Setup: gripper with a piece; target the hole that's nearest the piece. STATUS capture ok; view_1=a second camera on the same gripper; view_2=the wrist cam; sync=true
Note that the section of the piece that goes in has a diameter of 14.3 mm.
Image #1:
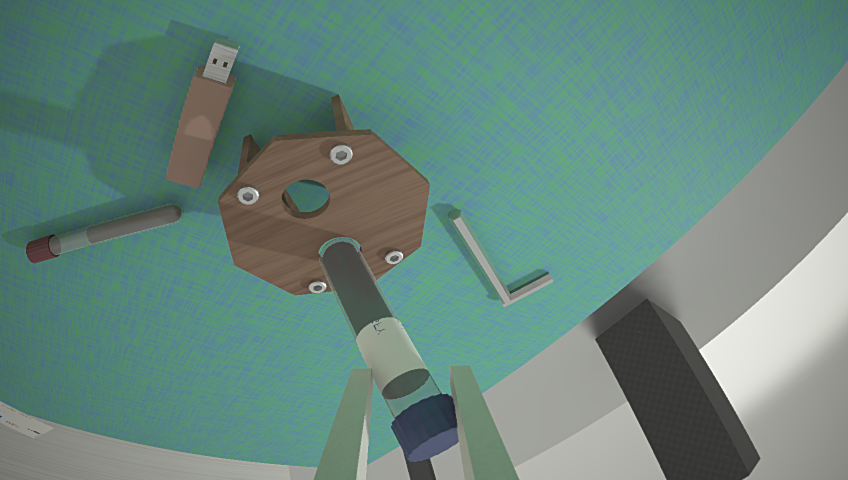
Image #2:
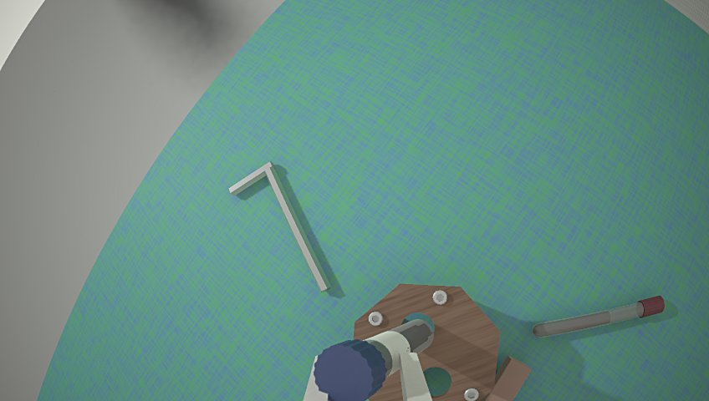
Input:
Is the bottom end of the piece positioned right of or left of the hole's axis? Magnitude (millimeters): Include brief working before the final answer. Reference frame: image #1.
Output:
Tip at x=337, y=252, hole at x=340, y=253
Gap along the axis ≈ 1.5 mm
Pushed straight in, it lands at x=337, y=249
Its miss has a component of 2.4 px left
Scale that way ≈ 2.85 px/mm
Offset = 2.4 / 2.85 = 0.8 mm
=> 0.8 mm left
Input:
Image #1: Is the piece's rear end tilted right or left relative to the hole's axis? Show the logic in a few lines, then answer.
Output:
Tip at x=337, y=252
50 mm back along its center line: x=398, y=369
If it were straight, that would be at x=360, y=381
The difference has a component of 39.1 px right
At about 3.63 px/mm, that's 39.1 / 3.63 = 10.8 mm
Its rear end leans asin(10.8 / 50) = 12° that way, so its tip points left
=> right
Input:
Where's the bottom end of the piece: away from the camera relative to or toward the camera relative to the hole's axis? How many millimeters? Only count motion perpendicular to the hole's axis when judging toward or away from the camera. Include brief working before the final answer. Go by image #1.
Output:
Tip at x=337, y=252, hole at x=340, y=253
Gap along the axis ≈ 1.5 mm
Pushed straight in, it lands at x=337, y=249
Its miss has a component of 4.4 px toward the camera
Scale that way ≈ 2.01 px/mm
Offset = 4.4 / 2.01 = 2.2 mm
=> 2.2 mm toward
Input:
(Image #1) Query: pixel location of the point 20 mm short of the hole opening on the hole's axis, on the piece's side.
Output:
x=347, y=297
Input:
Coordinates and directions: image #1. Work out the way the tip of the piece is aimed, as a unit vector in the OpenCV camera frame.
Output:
[-0.45, -0.63, 0.63]
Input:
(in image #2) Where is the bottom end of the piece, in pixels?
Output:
x=419, y=334
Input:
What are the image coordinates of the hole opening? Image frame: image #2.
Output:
x=417, y=329
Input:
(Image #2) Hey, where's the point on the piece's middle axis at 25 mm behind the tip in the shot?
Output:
x=401, y=344
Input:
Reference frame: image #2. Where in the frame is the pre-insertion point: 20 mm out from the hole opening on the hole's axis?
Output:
x=414, y=335
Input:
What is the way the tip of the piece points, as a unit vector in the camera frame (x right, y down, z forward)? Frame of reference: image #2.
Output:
[0.43, 0.18, 0.88]
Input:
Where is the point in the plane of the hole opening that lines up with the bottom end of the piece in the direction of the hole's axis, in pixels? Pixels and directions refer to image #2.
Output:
x=419, y=333
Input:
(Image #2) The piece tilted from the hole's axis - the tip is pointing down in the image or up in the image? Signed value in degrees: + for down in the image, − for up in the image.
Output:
-1
